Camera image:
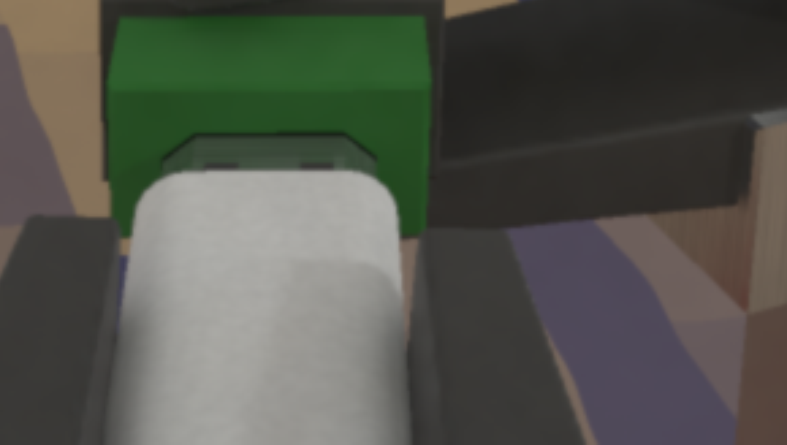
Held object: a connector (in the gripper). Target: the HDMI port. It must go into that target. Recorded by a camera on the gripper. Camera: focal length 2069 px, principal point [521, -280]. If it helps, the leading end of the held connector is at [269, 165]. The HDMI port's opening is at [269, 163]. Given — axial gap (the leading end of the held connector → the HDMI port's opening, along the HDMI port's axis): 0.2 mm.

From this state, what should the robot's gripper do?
It's lined up and straight, so push it straight in.
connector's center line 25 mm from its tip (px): [260, 398]
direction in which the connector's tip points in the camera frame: [-0.09, -0.31, 0.94]
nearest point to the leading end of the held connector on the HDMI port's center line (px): [269, 165]
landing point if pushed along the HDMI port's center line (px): [269, 163]
